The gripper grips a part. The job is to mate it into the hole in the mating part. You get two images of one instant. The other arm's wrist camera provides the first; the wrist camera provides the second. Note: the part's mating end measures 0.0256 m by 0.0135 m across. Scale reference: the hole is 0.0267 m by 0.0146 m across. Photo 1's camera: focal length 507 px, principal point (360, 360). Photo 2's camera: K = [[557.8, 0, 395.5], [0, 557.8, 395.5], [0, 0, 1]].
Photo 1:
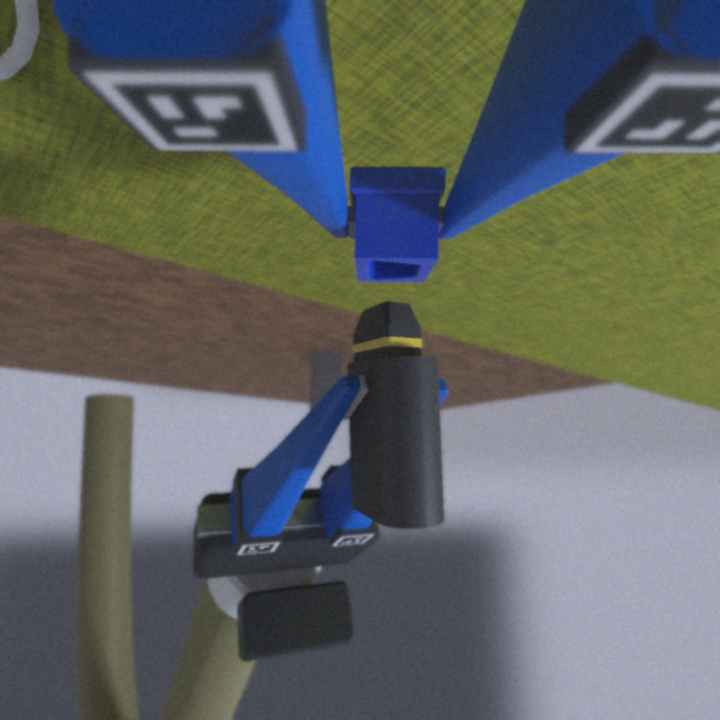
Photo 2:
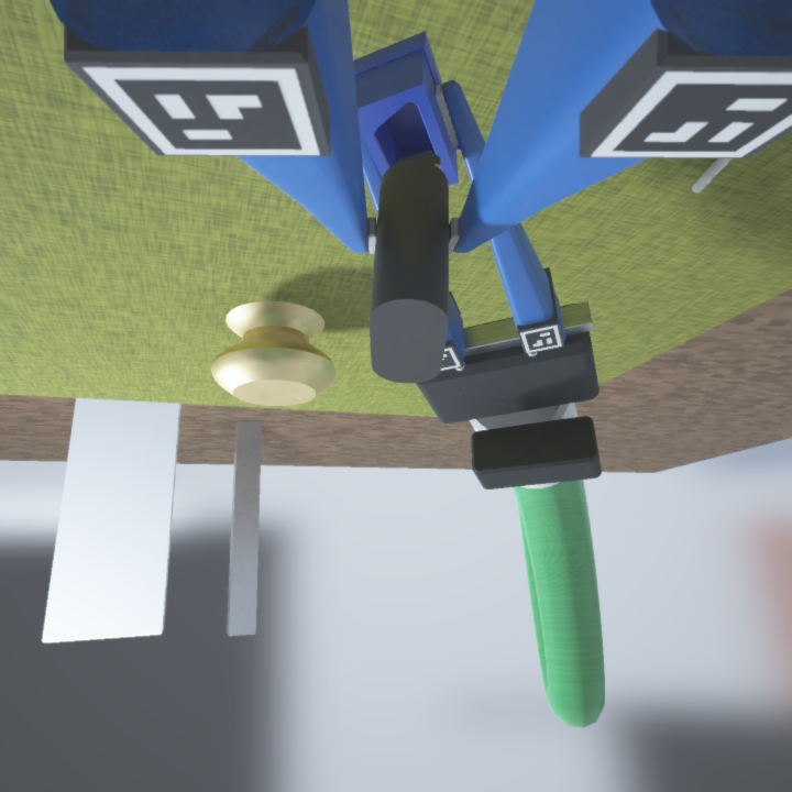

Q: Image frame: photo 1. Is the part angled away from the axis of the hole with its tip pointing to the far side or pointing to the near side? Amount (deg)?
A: 2 deg to the far side
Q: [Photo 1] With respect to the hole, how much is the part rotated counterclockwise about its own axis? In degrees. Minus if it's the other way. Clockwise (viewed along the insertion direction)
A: -22
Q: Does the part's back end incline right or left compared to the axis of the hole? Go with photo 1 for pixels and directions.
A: Right
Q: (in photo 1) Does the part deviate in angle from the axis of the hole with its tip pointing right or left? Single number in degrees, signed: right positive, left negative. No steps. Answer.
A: -3
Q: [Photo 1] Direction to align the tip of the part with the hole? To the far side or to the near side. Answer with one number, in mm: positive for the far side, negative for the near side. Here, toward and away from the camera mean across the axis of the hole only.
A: 1.7
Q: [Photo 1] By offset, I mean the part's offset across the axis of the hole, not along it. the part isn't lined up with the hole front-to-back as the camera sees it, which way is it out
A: forward, toward the camera
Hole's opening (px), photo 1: (393, 271)
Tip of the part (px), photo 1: (387, 306)
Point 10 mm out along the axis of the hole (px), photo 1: (392, 305)
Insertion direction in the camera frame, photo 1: [0.01, -1.00, 0.03]
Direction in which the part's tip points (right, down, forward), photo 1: [-0.03, -1.00, 0.06]
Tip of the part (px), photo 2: (414, 175)
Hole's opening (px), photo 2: (407, 149)
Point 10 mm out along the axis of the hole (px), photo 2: (407, 171)
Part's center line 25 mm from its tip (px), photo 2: (411, 240)
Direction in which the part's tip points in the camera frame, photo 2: [0.04, -0.88, 0.47]
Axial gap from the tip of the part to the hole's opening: 10.7 mm
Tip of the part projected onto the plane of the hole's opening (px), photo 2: (414, 152)
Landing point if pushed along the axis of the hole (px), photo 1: (388, 270)
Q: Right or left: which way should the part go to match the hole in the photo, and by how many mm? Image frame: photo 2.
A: Left, 2.1 mm
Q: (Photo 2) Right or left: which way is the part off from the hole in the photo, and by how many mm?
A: Right, 2.1 mm
